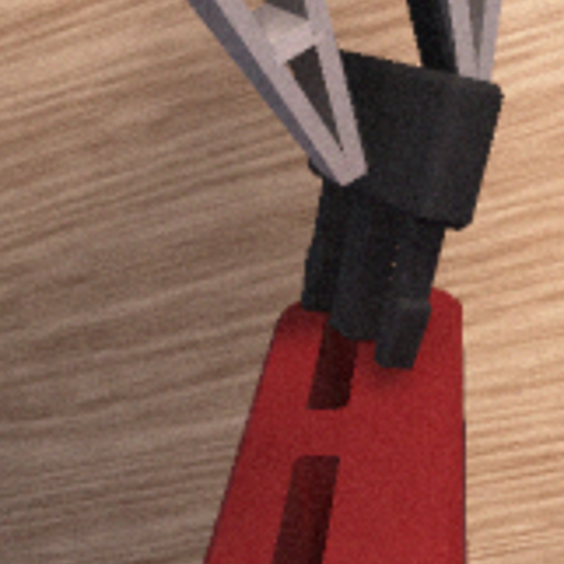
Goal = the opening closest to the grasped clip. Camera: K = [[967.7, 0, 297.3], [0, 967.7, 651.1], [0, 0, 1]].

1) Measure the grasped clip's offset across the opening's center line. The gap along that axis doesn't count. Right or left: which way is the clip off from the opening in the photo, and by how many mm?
Right, 2.3 mm

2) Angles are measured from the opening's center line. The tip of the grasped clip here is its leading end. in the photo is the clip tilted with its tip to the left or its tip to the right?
left

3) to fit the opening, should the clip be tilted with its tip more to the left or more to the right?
right

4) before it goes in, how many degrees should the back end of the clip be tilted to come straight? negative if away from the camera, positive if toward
+11°
